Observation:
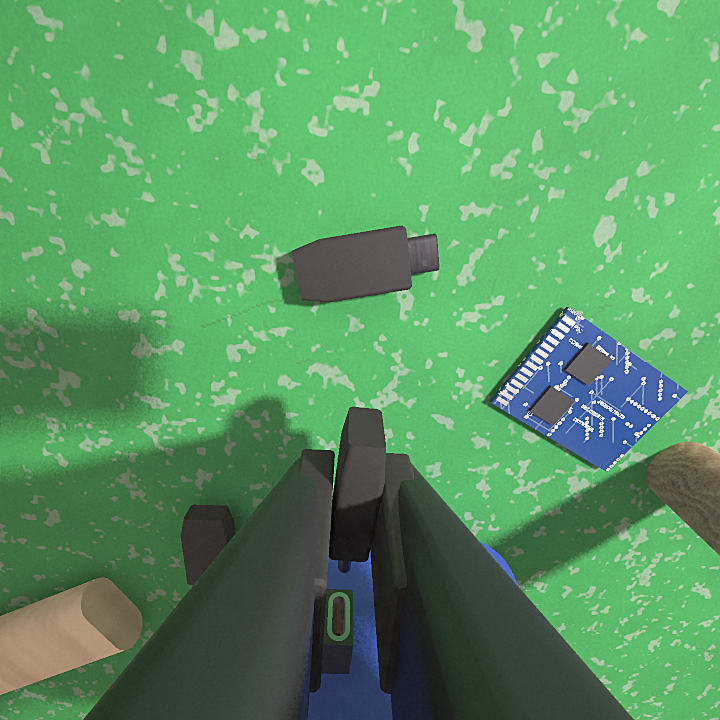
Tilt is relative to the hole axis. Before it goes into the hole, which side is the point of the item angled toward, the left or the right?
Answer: It's angled toward the left.
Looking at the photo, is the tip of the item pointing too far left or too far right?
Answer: It's pointing too far left.
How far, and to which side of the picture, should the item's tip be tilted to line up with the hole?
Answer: 2.6° to the right
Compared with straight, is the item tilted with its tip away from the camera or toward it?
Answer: It's tilted with its tip away from the camera.
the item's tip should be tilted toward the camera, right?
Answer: yes
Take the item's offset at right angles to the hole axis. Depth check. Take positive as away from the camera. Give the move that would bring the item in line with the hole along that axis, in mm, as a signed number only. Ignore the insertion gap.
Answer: -1
